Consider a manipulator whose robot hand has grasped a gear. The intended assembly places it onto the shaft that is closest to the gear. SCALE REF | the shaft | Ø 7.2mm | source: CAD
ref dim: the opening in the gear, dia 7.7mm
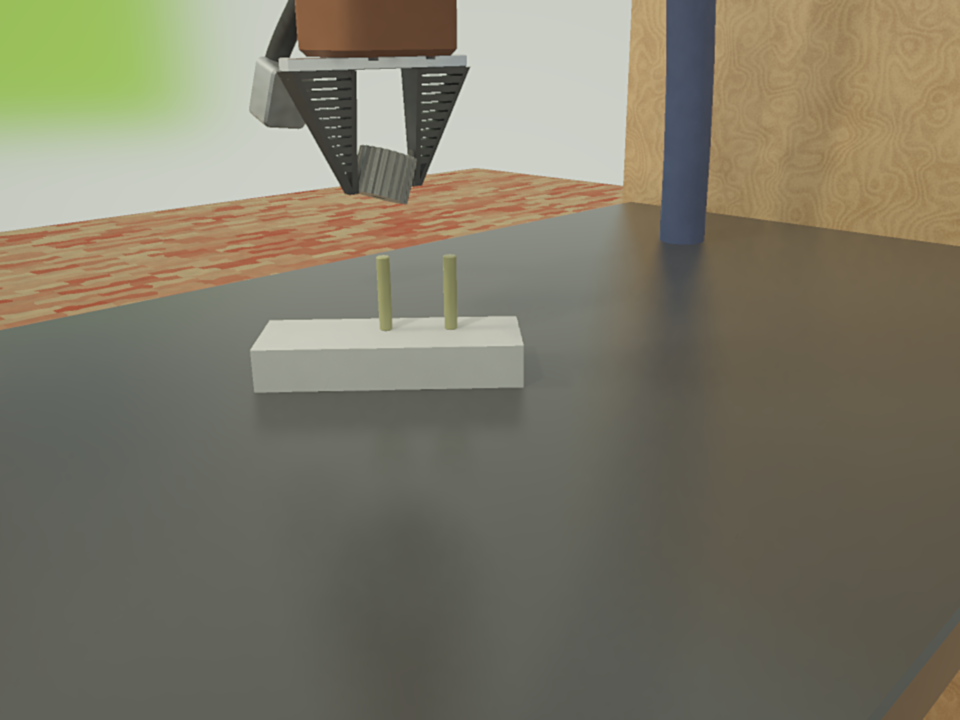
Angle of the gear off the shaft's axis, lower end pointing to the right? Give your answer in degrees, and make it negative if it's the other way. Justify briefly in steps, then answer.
Lower end at (378, 197)
20 mm back along its center line: (387, 159)
If it were straight, that would be at (376, 158)
The difference has a component of 10.1 px to the right
At about 1.94 px/mm, that's 10.1 / 1.94 = 5.2 mm
Its back end leans asin(5.2 / 20) = 15° that way, so its lower end points to the left
=> -15
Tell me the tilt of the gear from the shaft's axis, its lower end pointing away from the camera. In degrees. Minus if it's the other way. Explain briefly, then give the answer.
If it were straight, the gear would be seen about 81° from end-on
It's seen about 94° from end-on
Its back end leans 94 - 81 = 13° further from the camera, so its lower end points nearer to the camera
=> -13
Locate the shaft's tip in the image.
(382, 256)
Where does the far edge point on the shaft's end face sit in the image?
(382, 255)
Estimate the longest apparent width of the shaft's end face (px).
11 px
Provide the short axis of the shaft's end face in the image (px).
2 px
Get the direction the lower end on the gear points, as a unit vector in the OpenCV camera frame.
[-0.23, 0.97, 0.09]
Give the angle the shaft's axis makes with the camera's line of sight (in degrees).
77°
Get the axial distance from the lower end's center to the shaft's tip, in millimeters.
31.5 mm
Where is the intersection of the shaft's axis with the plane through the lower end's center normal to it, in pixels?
(380, 197)
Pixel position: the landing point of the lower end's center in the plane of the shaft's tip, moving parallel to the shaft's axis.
(381, 256)
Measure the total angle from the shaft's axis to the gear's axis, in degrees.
20°
